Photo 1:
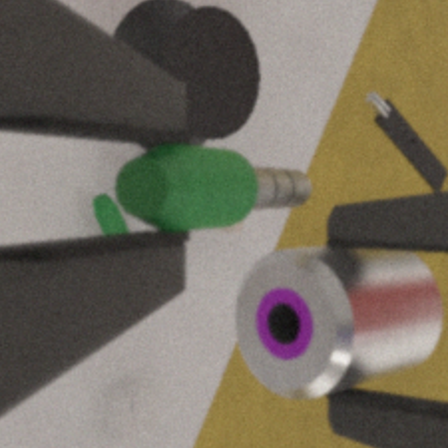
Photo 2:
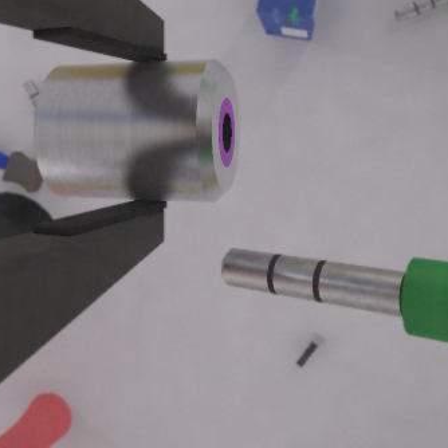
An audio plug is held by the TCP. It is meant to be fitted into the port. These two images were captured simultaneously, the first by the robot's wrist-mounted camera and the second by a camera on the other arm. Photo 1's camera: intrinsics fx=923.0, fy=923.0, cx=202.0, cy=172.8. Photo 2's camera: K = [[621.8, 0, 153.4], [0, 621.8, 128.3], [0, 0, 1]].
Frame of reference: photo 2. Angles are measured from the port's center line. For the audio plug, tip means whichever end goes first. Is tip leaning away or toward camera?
away
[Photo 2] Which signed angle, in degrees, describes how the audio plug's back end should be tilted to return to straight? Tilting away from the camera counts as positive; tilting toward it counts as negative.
+18°
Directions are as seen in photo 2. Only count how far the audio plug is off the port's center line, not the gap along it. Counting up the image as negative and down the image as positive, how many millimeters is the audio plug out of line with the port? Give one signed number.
+22.8 mm
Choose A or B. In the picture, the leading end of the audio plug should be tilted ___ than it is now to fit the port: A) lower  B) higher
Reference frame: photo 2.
A
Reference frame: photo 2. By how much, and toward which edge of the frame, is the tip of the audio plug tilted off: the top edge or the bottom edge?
2° toward the top edge
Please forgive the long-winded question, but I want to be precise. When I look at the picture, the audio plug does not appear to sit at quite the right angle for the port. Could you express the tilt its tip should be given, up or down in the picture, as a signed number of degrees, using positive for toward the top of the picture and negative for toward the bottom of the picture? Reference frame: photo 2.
-2°
